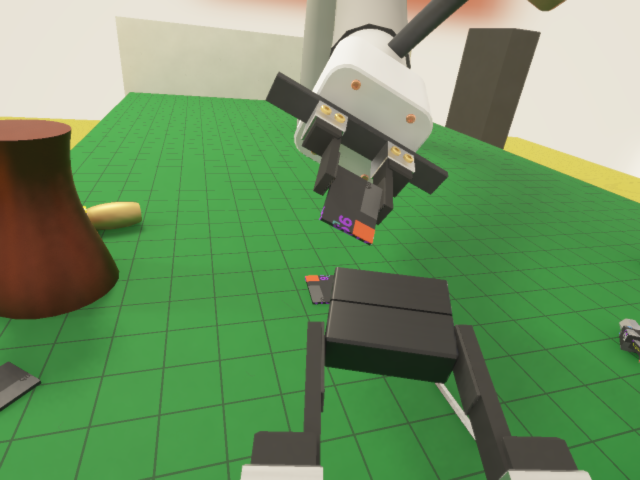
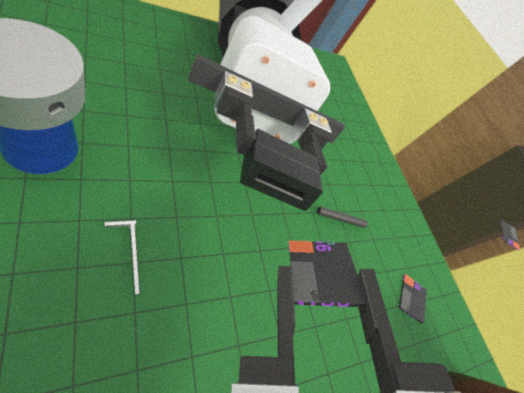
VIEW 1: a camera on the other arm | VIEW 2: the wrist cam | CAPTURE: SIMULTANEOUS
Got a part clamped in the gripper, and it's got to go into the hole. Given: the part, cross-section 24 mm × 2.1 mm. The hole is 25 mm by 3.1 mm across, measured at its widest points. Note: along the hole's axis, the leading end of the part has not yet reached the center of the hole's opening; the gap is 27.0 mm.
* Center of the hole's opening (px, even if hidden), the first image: [387, 288]
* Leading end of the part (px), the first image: [346, 232]
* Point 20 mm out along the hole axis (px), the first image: [387, 249]
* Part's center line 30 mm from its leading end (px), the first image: [358, 181]
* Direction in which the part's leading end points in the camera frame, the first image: [-0.23, 0.77, -0.60]
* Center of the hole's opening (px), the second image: [281, 187]
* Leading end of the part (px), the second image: [317, 243]
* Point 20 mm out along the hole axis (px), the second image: [282, 217]
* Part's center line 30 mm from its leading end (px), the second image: [329, 299]
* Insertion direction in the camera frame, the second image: [0.04, -0.65, 0.76]
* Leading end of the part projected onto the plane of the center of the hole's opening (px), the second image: [312, 199]
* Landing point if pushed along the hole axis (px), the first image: [339, 281]
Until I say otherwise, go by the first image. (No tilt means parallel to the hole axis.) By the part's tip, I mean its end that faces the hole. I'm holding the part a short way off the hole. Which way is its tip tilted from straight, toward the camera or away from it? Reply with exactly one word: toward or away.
away
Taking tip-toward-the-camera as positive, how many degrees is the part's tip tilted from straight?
-11.2 degrees
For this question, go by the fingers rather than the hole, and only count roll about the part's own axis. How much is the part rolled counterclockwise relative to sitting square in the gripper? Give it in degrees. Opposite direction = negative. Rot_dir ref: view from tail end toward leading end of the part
0.0
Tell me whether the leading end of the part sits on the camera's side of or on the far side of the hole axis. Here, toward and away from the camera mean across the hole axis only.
Camera's side
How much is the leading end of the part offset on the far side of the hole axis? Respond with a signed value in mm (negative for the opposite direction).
-1.4
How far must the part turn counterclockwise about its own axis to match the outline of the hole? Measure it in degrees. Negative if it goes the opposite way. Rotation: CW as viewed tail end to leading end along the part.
-27.3
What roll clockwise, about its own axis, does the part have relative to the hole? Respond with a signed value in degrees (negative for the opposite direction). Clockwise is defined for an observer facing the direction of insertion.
-27.3
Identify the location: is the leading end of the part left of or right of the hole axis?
Left
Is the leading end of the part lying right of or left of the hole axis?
Left
